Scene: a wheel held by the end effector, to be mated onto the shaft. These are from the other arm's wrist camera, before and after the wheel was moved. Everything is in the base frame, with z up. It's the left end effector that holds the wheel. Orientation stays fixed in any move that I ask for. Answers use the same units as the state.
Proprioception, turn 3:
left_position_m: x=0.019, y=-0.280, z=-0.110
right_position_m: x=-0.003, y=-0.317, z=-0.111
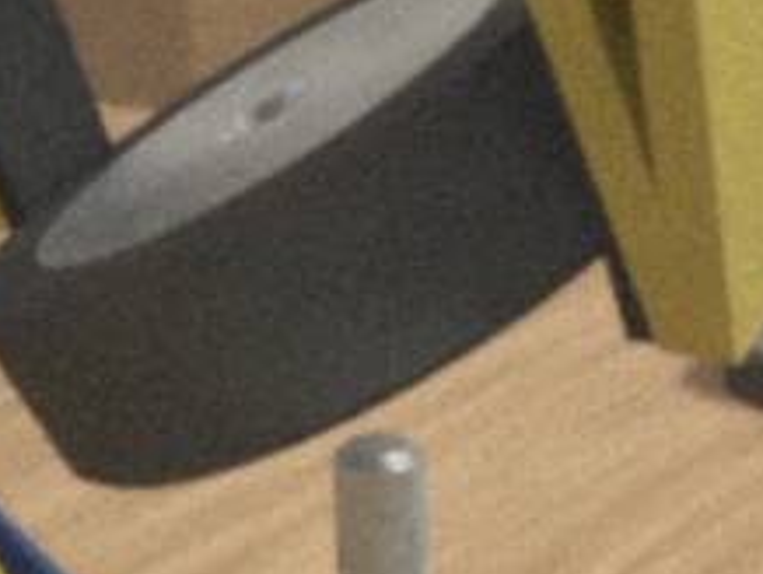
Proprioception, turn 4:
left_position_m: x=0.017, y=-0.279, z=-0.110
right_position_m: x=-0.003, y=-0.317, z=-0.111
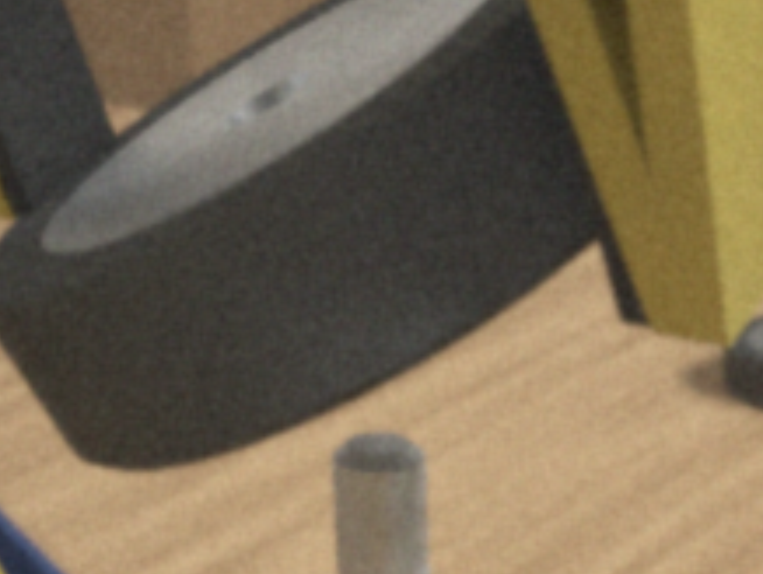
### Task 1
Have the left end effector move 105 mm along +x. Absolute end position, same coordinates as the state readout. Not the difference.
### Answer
x=0.122, y=-0.279, z=-0.110
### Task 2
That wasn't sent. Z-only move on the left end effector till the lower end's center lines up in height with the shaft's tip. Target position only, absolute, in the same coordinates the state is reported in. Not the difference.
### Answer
x=0.017, y=-0.279, z=-0.120
